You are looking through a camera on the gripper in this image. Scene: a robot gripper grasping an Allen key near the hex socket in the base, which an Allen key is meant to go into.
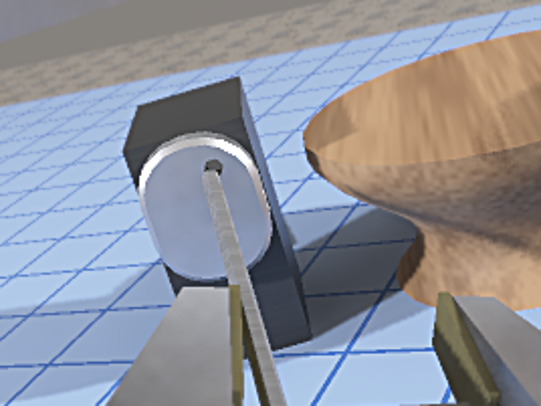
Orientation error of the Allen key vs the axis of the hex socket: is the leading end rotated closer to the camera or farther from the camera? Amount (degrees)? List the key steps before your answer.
Leading end at (210,177)
50 mm back along its center line: (244,300)
If it were straight, that would be at (206,273)
The difference has a component of 27.5 px farther from the camera
At about 5.84 px/mm, that's 27.5 / 5.84 = 4.7 mm
Its tail end leans asin(4.7 / 50) = 5° that way, so its leading end points closer to the camera
Answer: Closer, 5°

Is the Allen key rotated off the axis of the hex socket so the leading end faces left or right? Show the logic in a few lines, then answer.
Leading end at (210,177)
50 mm back along its center line: (244,300)
If it were straight, that would be at (206,273)
The difference has a component of 39.6 px right
At about 6.39 px/mm, that's 39.6 / 6.39 = 6.2 mm
Its tail end leans asin(6.2 / 50) = 7° that way, so its leading end points left
Answer: Left

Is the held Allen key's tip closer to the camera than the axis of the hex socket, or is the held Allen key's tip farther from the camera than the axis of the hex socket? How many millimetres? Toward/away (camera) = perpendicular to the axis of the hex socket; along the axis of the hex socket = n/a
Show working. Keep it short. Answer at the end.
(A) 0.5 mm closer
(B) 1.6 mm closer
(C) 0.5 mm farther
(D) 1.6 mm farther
Leading end at (210,177), hex socket at (213,168)
Gap along the axis ≈ 11.7 mm
Pushed straight in, it lands at (211,160)
Its miss has a component of 7.4 px closer to the camera
Scale that way ≈ 4.54 px/mm
Offset = 7.4 / 4.54 = 1.6 mm
Answer: B

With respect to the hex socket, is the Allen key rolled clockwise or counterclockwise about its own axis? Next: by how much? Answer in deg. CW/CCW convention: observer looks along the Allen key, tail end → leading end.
Unclear from this view: somewhere between 44° clockwise and 16° clockwise. A closer look or another angle would help.
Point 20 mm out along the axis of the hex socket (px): (212,198)
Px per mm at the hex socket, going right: 4.7
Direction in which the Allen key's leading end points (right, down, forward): [-0.20, -0.47, 0.86]
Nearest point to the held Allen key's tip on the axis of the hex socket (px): (213,185)
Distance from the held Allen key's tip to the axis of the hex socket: 1.7 mm
